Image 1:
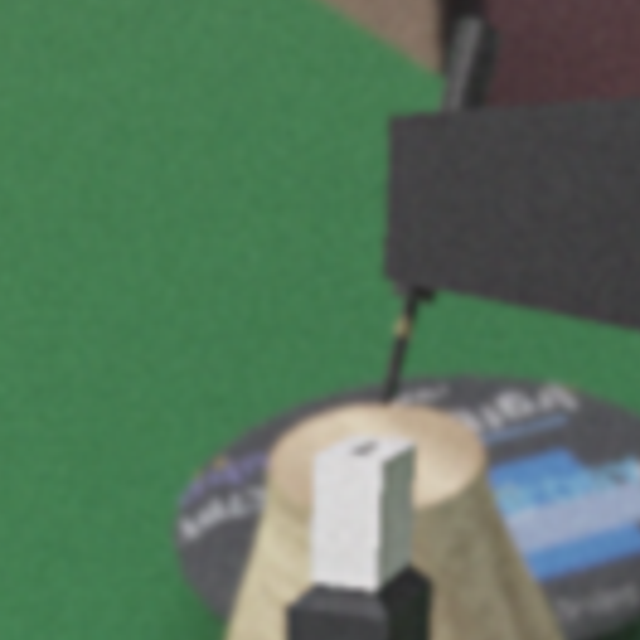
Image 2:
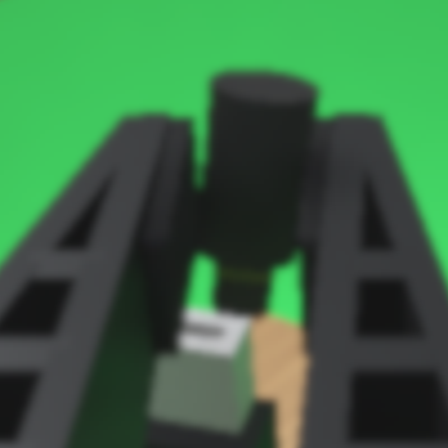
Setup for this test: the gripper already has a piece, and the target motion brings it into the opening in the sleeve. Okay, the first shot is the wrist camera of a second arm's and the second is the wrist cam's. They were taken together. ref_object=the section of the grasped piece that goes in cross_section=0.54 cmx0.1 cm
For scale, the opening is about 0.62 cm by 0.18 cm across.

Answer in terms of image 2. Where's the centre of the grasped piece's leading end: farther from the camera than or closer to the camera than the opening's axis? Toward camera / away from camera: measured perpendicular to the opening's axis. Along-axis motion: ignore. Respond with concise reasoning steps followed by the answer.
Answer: Image 2: tip at (239, 313), opening at (193, 328)
Image 1: tip at (385, 406), opening at (368, 448)
Let g be the gap along the axis, d the offset away from image 2's camera, and s the offset to the right in image 2
s ≈ 4.3 mm
In image 2 it looks 0.8 mm out along the axis: 0.74 g + 0.67 d - 0.01 s = 0.8
In image 1 it looks 1.2 mm across the axis (right is positive): -1.0 d - 0.09 s = 1.2
Solving: g = 2.6 mm, d = -1.6 mm
Final answer: closer
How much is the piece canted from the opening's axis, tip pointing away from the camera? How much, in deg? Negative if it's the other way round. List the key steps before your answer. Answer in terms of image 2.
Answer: If it were straight, the piece would be seen about 48° from end-on
It's seen about 36° from end-on
Its back end leans 48 - 36 = 12° closer to the camera, so its tip points farther from the camera
Final answer: 12
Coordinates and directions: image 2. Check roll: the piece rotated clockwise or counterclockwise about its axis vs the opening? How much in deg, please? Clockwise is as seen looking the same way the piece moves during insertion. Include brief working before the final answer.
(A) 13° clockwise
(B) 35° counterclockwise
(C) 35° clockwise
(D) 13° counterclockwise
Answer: Across its tip, its midline runs from (216, 311) to (262, 316)
Matched to the opening, that would run from (217, 307) to (261, 320)
So it's rolled about 13° counterclockwise
Final answer: D
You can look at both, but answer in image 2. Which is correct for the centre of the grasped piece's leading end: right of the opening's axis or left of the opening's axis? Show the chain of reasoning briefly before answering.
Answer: Tip at (239, 313), opening at (193, 328)
Gap along the axis ≈ 2.5 mm
Pushed straight in, it lands at (241, 335)
Its miss has a component of 47.4 px right
Scale that way ≈ 11.03 px/mm
Offset = 47.4 / 11.03 = 4.3 mm
Final answer: right
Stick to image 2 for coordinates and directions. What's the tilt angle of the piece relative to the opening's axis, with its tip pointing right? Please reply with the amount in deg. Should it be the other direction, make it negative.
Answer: -6
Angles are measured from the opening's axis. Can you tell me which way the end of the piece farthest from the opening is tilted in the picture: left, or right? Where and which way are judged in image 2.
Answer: Right
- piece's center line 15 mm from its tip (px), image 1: (433, 218)
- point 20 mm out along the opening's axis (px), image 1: (379, 178)
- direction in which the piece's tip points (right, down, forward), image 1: [-0.25, 0.96, 0.07]
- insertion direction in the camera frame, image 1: [-0.06, 0.97, 0.22]
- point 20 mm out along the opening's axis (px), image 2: (175, 151)
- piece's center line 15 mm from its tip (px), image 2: (251, 206)
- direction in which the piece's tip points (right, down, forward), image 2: [-0.13, 0.75, 0.65]
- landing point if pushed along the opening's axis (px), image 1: (383, 438)
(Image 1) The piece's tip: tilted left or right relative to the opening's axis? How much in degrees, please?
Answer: 12° left
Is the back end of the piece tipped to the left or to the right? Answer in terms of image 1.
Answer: right
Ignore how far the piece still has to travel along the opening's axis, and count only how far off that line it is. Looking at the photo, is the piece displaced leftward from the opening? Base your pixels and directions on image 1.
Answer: No
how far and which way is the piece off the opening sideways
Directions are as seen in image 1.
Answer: 1.2 mm right
